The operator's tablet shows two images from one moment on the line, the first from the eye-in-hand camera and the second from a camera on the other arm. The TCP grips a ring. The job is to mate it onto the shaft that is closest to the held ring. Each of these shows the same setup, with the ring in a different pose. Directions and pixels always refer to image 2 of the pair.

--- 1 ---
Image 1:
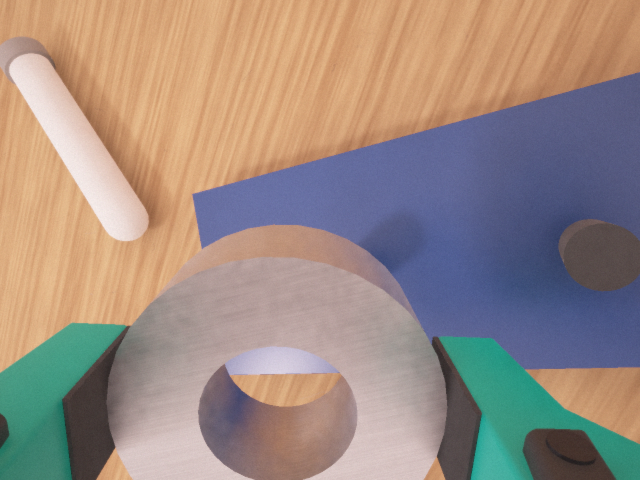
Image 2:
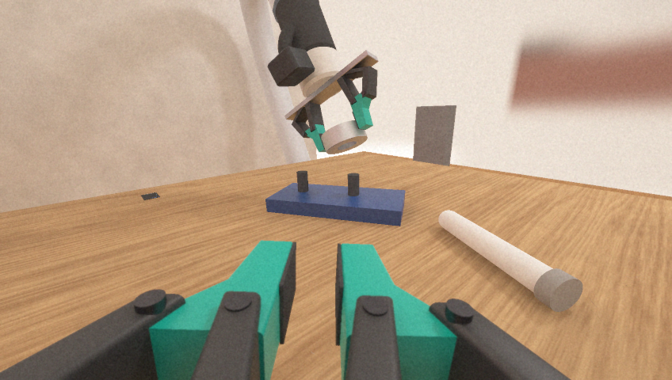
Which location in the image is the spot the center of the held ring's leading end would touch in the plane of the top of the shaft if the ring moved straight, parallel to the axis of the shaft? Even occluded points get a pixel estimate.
[347, 172]

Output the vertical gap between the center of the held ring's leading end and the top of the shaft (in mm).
31.4 mm

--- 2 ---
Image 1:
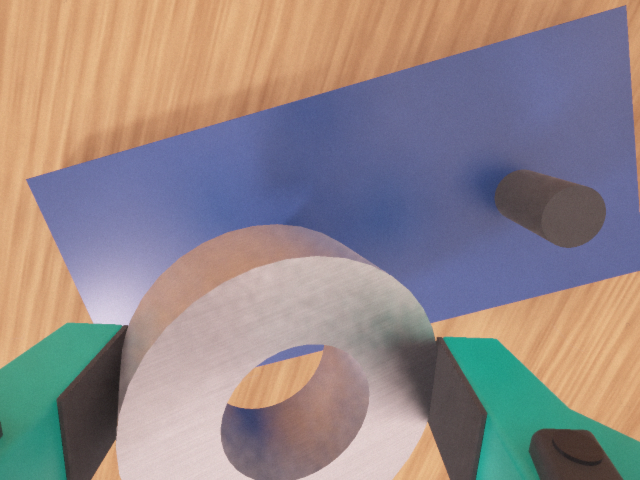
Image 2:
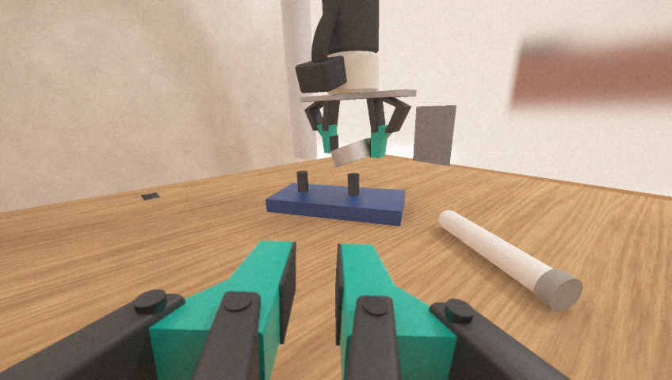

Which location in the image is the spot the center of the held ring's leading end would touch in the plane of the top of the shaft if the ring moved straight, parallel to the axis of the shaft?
[356, 173]

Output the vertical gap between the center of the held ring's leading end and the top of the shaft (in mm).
15.2 mm
